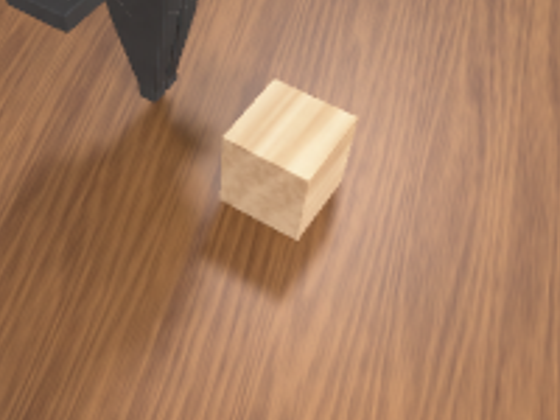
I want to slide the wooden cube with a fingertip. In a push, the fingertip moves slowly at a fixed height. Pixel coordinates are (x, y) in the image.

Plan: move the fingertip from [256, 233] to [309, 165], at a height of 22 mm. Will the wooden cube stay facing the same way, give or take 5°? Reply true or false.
false
